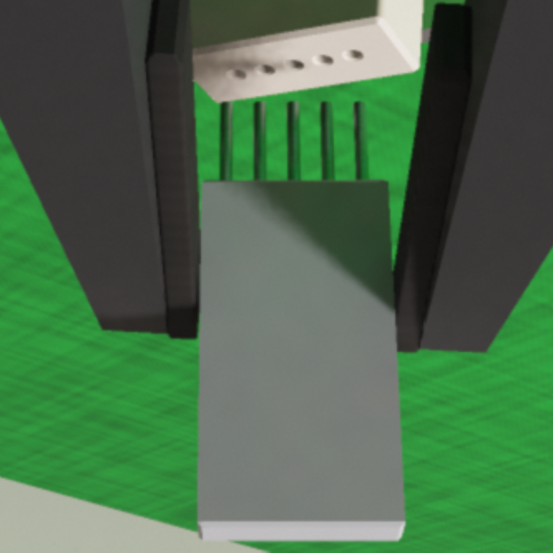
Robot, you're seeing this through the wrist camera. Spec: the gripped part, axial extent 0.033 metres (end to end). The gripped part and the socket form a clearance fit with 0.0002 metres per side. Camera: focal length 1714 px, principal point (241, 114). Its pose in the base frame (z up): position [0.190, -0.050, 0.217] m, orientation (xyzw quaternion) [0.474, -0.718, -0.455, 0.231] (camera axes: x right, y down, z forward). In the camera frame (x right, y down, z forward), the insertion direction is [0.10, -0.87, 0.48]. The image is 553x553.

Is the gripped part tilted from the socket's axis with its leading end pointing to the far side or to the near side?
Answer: far side
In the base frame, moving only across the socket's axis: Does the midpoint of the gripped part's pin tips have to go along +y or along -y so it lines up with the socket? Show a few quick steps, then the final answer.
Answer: Move right ≈ -0.2 mm, along [-0.47, -0.88, 0.00]
Move to the far side ≈ 1.9 mm, along [-0.88, 0.47, 0.00]
y: -0.2 × -0.88 + 1.9 × 0.47 = 1.1 mm
Final answer: +y
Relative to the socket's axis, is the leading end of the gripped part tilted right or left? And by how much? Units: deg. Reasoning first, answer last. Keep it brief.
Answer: Leading end at (292, 104)
30 mm back along its center line: (299, 486)
If it were straight, that would be at (255, 487)
The difference has a component of 43.7 px right
At about 14.76 px/mm, that's 43.7 / 14.76 = 3.0 mm
Its rear end leans asin(3.0 / 30) = 6° that way, so its leading end points left
Final answer: left, 6 deg
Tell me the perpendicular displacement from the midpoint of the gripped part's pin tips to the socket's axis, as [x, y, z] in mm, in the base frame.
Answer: [-1.6, 1.1, 0.0]
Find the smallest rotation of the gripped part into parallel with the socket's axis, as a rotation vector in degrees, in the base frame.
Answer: [-6, 1, 0]
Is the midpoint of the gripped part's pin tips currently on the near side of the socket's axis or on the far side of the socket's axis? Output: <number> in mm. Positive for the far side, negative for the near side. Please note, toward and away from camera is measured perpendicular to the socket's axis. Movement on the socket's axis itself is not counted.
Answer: -1.9
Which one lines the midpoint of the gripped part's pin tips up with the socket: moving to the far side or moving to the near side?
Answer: far side
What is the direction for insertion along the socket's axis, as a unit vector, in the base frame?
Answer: [0.00, 0.00, -1.00]
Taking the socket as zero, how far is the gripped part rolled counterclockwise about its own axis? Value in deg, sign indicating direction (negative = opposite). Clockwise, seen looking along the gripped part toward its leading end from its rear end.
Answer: -26
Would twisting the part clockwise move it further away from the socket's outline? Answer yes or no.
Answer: Yes
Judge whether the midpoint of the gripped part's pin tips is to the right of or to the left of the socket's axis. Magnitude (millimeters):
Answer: right, 0.2 mm
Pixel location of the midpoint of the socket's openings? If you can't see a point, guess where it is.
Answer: (293, 65)
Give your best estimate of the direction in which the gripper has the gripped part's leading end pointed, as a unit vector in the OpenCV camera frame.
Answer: [0.00, -0.86, 0.50]
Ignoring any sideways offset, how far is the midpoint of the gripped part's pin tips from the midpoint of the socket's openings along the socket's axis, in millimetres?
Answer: 4.6 mm
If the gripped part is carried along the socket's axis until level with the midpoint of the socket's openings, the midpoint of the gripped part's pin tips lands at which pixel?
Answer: (297, 53)
